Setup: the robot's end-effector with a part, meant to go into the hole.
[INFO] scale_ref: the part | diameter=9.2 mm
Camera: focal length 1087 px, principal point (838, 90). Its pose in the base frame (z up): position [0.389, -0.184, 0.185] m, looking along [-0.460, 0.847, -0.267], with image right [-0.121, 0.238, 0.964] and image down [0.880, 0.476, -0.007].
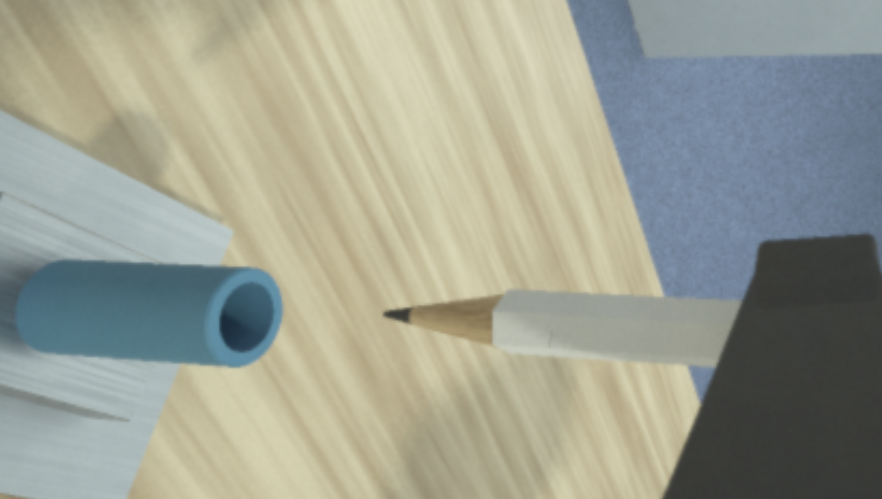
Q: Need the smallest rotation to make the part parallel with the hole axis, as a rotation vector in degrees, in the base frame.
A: [0, 0, 0]
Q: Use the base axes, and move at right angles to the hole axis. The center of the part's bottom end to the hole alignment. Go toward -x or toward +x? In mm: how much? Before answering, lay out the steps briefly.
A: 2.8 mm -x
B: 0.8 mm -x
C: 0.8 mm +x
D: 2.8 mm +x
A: Move toward the bottom of the picture ≈ 1.6 mm, along [0.97, 0.26, 0.00]
Move away from the viewer ≈ 2.7 mm, along [-0.26, 0.97, 0.00]
x: 1.6 × 0.97 + 2.7 × -0.26 = 0.8 mm
=> C
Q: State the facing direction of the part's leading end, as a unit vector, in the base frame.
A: [0.00, 0.00, -1.00]
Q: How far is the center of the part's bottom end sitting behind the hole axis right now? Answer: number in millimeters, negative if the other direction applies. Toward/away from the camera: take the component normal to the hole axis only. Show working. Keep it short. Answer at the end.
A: Leading end at (385, 313), hole at (247, 317)
Gap along the axis ≈ 27.0 mm
Pushed straight in, it lands at (235, 305)
Its miss has a component of 13.7 px toward the viewer
Scale that way ≈ 5.03 px/mm
Offset = 13.7 / 5.03 = 2.7 mm
=> -2.7
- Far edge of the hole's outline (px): (273, 318)
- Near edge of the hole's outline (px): (219, 315)
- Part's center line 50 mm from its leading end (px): (702, 332)
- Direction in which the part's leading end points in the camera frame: [-0.96, 0.01, 0.27]
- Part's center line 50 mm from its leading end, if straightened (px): (702, 331)
